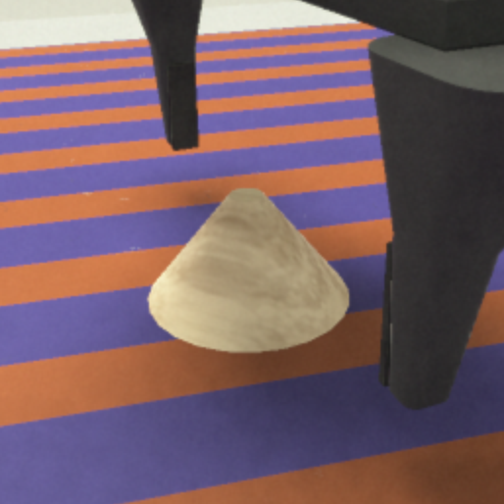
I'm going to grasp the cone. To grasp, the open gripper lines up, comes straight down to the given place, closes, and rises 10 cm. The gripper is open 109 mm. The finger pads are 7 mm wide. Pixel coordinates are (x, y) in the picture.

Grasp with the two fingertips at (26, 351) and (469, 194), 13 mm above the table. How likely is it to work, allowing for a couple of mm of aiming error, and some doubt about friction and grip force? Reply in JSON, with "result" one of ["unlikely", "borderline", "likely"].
{"result": "unlikely"}
